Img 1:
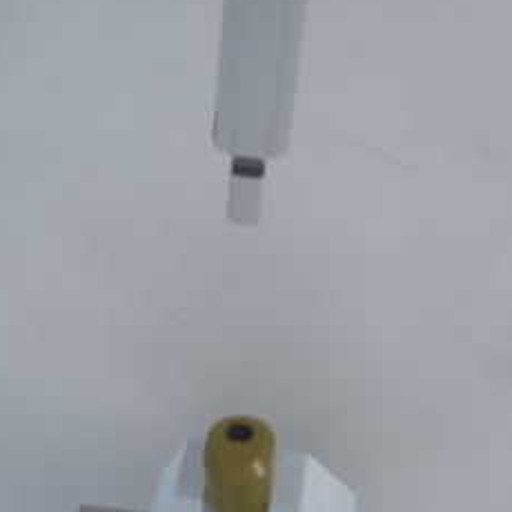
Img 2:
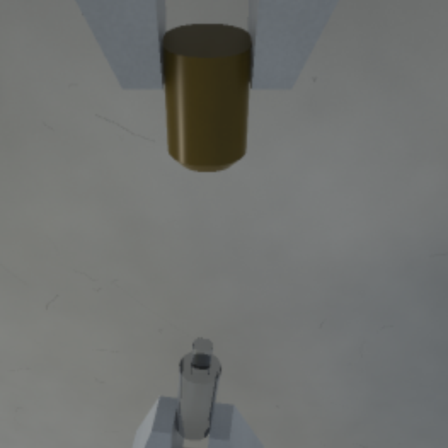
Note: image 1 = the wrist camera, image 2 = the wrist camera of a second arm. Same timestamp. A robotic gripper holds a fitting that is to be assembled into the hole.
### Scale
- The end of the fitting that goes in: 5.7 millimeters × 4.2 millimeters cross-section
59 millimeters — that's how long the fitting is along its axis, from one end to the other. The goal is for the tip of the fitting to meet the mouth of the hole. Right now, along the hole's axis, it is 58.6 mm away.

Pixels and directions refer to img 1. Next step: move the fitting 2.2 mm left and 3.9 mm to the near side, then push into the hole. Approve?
Not yet. Tilt the fitting's tail end 7 degrees left and 15 degrees to the near side, pivoting on its leading end. Roll it 4 degrees clockwise, as seen from its tail end. Then make that move, and push it straight in.
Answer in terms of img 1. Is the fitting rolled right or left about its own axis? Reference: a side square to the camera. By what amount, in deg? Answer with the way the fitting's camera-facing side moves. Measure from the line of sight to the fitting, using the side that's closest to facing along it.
Left, 3 degrees
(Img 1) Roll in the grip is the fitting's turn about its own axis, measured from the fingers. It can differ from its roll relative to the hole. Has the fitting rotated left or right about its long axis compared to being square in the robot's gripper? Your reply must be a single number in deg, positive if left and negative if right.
+4
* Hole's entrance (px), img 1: [239, 432]
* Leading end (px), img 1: [243, 219]
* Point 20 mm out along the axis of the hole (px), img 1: [237, 377]
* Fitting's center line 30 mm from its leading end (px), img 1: [260, 44]
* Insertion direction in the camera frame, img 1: [-0.01, 0.70, 0.72]
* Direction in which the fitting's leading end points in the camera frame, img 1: [-0.11, 0.86, 0.50]
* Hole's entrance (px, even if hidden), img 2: [208, 151]
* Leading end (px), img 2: [203, 344]
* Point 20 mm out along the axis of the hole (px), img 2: [208, 235]
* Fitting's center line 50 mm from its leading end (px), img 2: [194, 416]
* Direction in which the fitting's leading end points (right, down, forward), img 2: [0.06, -0.47, -0.88]
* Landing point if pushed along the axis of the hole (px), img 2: [201, 141]
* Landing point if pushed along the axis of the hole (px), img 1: [248, 418]
